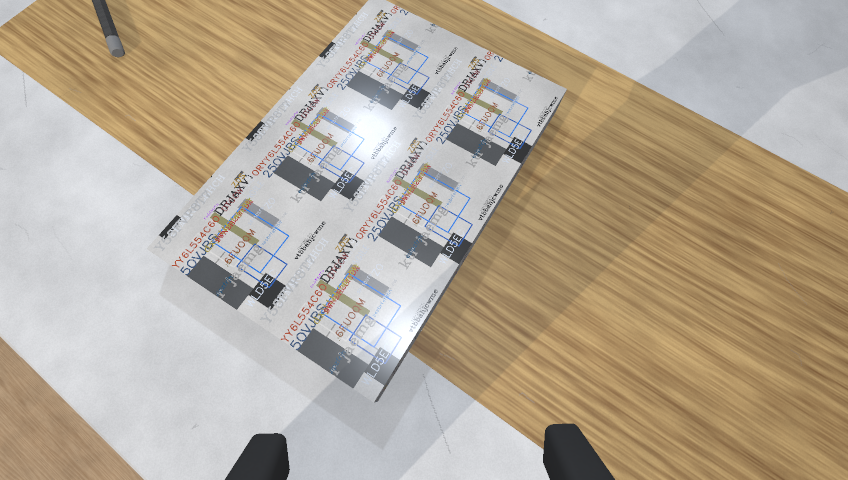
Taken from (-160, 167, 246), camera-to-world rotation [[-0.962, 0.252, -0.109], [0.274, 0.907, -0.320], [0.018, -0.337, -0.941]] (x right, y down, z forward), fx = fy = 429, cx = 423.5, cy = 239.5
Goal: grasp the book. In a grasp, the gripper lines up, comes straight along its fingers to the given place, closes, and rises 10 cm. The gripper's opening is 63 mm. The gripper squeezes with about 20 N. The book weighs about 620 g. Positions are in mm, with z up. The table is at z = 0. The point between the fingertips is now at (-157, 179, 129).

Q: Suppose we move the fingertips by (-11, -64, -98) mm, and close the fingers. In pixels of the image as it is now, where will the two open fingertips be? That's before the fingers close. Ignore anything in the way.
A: (341, 288) and (465, 285)

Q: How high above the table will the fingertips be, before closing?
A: 32 mm

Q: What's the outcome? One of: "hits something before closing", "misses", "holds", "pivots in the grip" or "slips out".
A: misses
